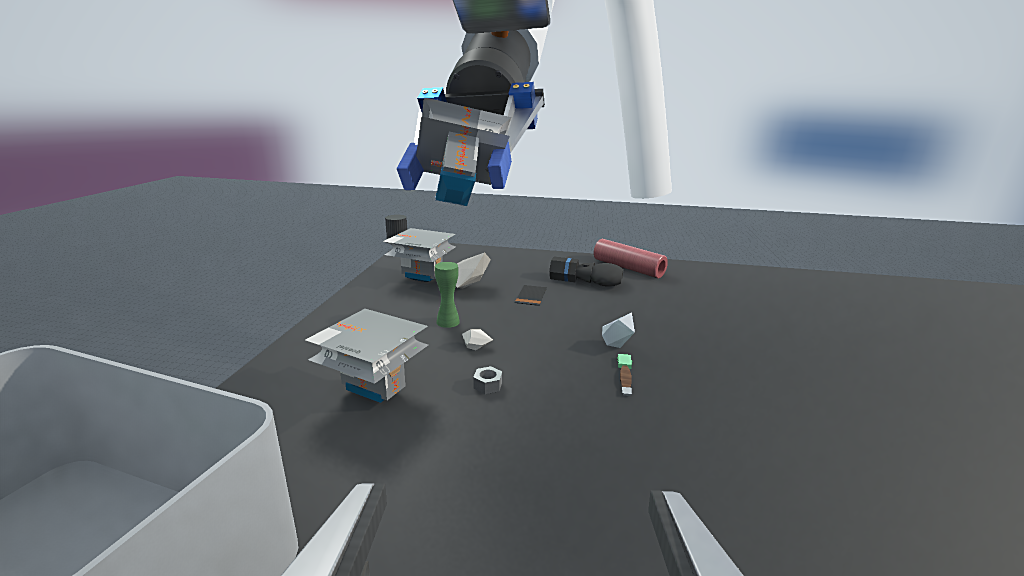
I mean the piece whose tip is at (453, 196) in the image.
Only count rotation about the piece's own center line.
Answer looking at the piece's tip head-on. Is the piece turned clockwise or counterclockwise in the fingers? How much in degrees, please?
25° clockwise
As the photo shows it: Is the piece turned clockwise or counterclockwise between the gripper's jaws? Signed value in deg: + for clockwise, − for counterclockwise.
+25
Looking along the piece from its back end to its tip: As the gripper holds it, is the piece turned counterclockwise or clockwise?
Counterclockwise
